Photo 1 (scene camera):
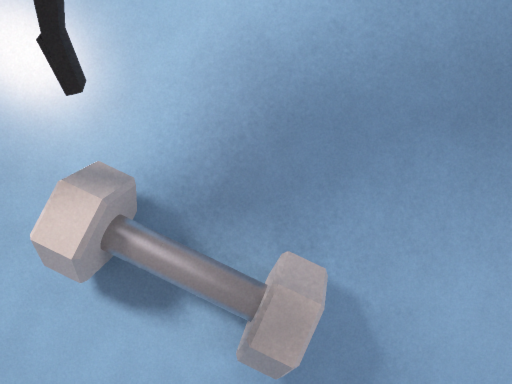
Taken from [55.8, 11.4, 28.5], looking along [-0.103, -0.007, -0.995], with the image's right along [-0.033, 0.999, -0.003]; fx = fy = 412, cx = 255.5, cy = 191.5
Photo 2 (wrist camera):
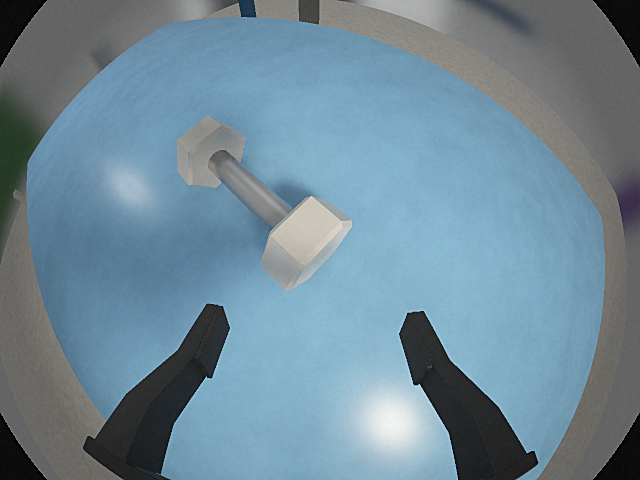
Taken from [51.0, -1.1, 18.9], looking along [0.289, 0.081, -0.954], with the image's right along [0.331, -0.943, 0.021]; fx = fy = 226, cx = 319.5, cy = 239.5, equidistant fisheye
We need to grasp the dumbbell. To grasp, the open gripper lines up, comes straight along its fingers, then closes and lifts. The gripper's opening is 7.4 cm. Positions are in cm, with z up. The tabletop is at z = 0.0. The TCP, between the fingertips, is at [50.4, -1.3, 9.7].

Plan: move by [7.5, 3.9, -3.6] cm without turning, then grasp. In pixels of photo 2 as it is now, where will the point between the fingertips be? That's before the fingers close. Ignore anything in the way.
[297, 186]

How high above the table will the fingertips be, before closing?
6.1 cm

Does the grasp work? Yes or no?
No

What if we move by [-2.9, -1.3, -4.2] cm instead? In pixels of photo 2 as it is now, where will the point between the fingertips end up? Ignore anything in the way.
[319, 370]

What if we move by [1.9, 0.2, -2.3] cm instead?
[323, 284]

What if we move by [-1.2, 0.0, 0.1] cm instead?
[304, 351]

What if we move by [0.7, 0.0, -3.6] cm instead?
[319, 307]

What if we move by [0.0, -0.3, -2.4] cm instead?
[319, 322]

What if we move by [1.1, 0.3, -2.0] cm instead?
[316, 299]

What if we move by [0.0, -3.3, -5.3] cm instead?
[363, 334]

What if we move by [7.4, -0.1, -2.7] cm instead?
[357, 199]
